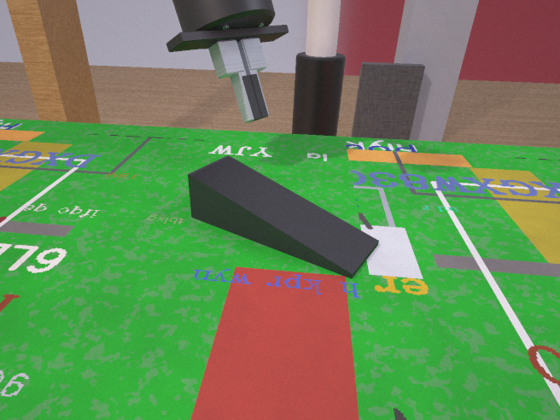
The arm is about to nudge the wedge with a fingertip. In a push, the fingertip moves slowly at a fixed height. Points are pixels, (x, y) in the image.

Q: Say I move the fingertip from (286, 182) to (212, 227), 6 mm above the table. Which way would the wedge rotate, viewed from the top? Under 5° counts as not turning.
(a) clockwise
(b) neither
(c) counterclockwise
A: c
